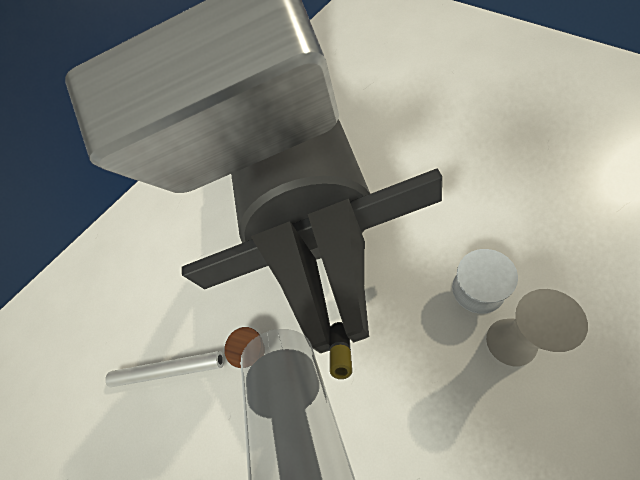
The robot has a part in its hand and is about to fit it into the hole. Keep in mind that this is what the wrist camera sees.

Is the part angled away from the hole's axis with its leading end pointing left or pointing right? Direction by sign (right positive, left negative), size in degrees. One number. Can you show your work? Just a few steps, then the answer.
Leading end at [272, 333]
30 mm back along its center line: [287, 409]
If it were straight, that would be at [256, 413]
The difference has a component of 30.5 px right
At about 3.85 px/mm, that's 30.5 / 3.85 = 7.9 mm
Its back end leans asin(7.9 / 30) = 15° that way, so its leading end points left
So: -15

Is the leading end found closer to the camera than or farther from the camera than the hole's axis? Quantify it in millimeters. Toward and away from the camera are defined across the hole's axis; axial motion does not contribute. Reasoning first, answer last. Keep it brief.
Leading end at [272, 333], hole at [341, 372]
Gap along the axis ≈ 0.6 mm
Pushed straight in, it lands at [273, 332]
Its miss has a component of 35.5 px closer to the camera
Scale that way ≈ 2.13 px/mm
Offset = 35.5 / 2.13 = 16.7 mm
So: 16.7 mm closer

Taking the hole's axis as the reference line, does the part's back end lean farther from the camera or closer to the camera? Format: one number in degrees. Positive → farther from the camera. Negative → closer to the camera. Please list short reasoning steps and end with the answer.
If it were straight, the part would be seen about 43° from end-on
It's seen about 41° from end-on
Its back end leans 43 - 41 = 2° closer to the camera, so its leading end points farther from the camera
So: -2

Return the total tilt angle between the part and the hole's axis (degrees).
15
